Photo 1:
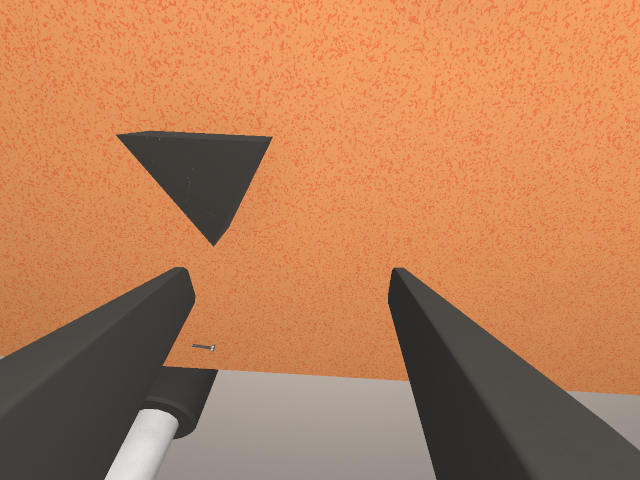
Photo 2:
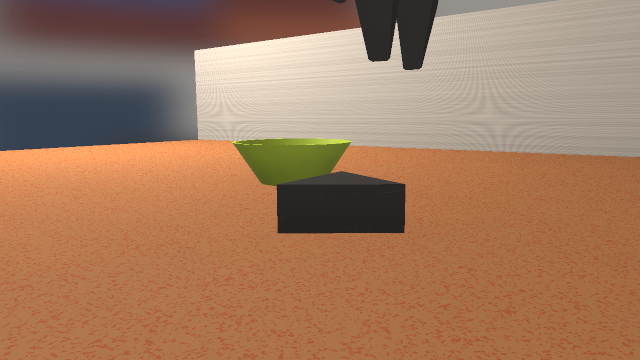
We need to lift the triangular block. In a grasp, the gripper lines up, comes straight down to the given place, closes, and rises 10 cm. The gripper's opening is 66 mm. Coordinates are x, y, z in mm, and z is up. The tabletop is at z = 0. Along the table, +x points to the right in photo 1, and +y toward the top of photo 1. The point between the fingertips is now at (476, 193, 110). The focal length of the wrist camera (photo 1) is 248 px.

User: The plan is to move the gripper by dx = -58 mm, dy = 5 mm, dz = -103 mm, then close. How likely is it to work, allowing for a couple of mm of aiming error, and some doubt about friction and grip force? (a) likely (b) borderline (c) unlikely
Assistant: b

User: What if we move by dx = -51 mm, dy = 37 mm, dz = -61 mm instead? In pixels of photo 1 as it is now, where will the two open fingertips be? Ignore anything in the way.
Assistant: (126, 142) and (262, 142)

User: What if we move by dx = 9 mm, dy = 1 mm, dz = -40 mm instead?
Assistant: (249, 229) and (387, 229)

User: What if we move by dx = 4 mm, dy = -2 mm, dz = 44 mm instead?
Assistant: (103, 442) and (470, 443)

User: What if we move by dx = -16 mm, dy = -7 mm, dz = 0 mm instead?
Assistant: (152, 300) and (342, 300)
